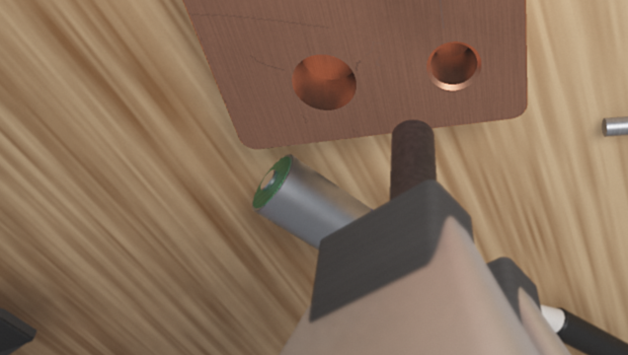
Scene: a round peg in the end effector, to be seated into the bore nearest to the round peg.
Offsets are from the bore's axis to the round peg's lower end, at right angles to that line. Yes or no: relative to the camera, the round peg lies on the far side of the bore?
No
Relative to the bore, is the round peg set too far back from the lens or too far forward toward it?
Too far forward toward the lens, 1 mm.
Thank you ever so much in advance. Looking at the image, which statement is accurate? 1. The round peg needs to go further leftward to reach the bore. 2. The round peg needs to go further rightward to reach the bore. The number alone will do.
2
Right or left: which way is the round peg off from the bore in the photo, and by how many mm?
Left, 9 mm
